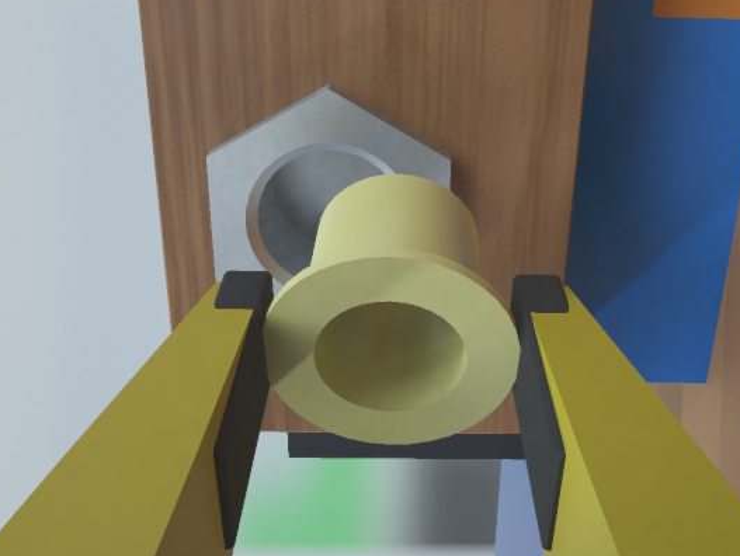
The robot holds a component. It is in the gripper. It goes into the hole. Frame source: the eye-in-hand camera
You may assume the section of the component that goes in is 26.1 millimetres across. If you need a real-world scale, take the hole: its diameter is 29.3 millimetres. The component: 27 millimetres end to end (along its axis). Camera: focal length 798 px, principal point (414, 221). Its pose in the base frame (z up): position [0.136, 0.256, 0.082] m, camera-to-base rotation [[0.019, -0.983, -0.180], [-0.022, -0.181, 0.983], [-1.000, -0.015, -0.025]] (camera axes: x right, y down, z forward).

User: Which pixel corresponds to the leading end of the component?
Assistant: (397, 242)
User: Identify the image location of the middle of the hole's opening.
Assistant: (330, 224)
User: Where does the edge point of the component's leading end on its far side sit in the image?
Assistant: (388, 301)
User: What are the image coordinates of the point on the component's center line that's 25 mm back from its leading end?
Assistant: (390, 351)
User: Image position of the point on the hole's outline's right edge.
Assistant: (403, 232)
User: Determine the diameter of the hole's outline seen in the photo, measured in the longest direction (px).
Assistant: 149 px
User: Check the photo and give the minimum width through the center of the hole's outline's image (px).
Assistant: 136 px
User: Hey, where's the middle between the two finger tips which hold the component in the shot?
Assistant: (392, 315)
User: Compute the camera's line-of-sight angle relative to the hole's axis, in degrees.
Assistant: 22°
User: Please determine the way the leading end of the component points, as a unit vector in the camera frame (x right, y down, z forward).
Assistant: [0.02, -0.58, 0.82]
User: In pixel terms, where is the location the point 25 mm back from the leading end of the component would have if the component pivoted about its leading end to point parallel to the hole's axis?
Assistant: (397, 314)
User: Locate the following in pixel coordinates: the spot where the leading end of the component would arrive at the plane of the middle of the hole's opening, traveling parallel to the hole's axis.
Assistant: (397, 187)
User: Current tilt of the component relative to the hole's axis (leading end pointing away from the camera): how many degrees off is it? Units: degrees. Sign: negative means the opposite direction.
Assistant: -14
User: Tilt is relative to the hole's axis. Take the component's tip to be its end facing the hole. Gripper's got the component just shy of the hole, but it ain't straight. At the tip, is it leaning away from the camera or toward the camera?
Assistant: Toward
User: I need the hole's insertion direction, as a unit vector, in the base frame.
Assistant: [0.19, 0.98, 0.00]
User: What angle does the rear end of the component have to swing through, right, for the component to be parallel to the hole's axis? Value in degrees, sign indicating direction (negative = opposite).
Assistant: 0
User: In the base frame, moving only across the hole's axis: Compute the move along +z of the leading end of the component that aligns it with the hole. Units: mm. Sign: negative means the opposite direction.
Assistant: 13.2
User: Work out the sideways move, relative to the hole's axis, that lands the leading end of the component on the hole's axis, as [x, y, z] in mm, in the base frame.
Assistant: [-7.7, 1.5, 13.2]
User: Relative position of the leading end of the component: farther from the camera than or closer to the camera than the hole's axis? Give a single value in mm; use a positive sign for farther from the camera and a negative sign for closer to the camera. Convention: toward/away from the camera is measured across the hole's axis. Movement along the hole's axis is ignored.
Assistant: -9.3
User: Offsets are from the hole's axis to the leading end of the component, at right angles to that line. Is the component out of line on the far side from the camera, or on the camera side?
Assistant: On the camera side, 9.3 mm.
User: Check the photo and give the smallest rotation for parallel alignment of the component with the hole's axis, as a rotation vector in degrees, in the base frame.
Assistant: [2, 0, 14]
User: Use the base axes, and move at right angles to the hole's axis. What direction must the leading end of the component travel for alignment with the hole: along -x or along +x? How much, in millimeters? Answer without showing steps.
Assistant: -x, 7.7 mm
